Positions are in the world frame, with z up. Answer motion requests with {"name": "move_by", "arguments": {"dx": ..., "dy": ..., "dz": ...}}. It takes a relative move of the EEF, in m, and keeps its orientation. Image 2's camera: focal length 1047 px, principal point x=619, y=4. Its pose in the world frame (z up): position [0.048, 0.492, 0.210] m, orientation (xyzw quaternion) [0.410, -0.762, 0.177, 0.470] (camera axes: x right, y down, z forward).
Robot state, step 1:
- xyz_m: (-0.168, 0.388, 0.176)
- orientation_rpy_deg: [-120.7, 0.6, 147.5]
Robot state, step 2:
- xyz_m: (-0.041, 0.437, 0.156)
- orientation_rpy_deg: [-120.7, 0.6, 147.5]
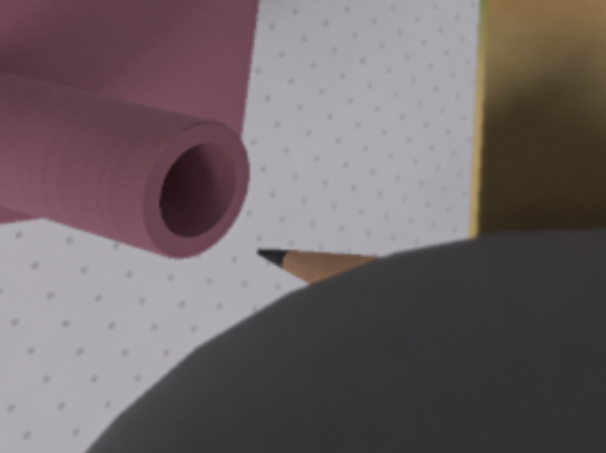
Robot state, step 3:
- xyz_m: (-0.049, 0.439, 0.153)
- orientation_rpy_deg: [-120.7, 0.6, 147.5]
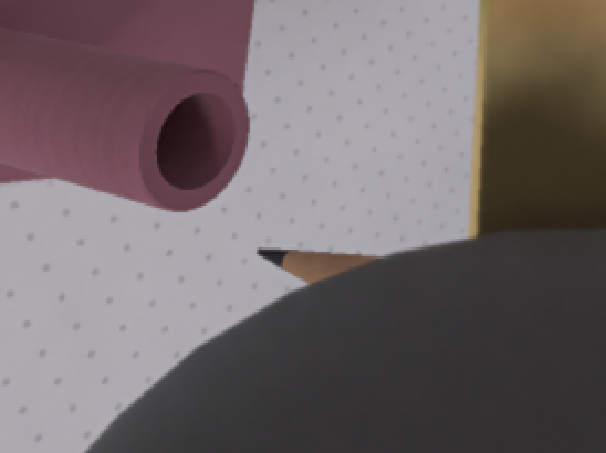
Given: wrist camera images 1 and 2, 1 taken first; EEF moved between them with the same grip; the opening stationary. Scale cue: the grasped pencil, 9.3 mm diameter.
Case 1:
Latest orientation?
[-120.7, 0.6, 147.5]
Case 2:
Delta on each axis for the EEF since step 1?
(0.119, 0.051, -0.023)
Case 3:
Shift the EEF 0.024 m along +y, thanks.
{"name": "move_by", "arguments": {"dx": 0.000, "dy": 0.024, "dz": 0.000}}
